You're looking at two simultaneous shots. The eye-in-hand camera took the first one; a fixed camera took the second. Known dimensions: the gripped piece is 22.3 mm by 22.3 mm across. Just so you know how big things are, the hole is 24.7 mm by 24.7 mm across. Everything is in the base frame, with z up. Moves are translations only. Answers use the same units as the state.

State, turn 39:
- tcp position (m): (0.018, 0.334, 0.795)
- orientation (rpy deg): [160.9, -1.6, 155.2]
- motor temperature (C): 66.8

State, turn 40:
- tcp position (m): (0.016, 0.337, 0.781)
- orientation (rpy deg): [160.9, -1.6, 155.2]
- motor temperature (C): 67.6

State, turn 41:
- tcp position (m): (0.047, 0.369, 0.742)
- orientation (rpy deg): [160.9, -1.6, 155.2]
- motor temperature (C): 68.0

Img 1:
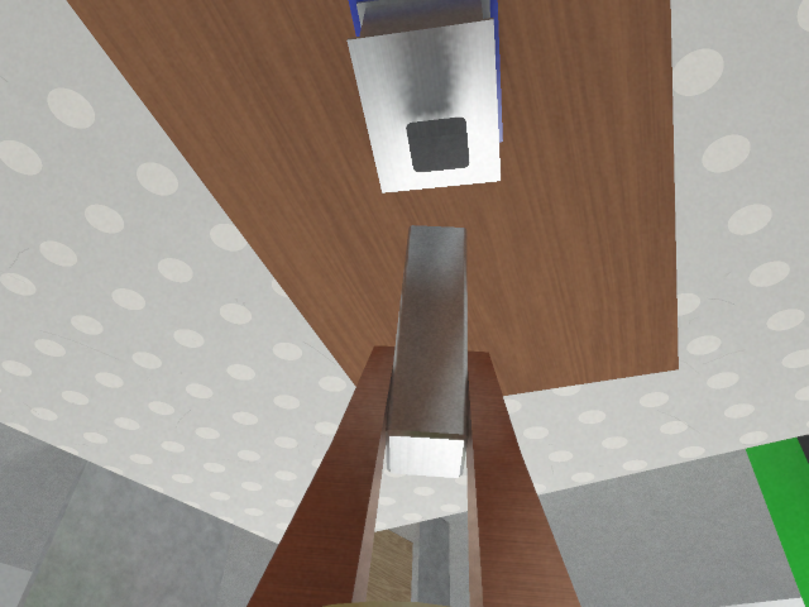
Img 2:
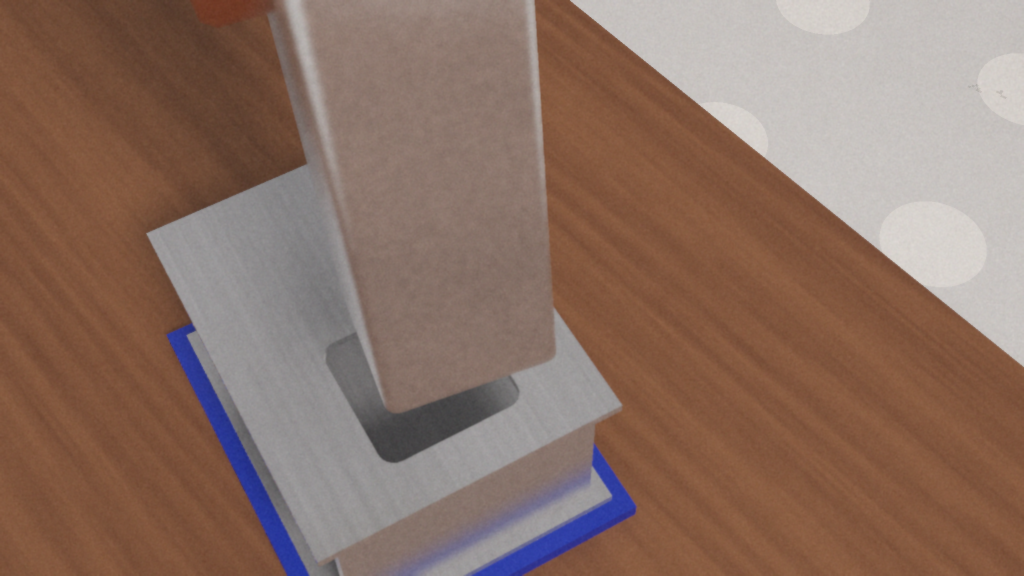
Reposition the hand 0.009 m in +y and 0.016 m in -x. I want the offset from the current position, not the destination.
(-0.016, 0.009, 0.000)

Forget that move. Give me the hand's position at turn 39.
(0.018, 0.334, 0.795)
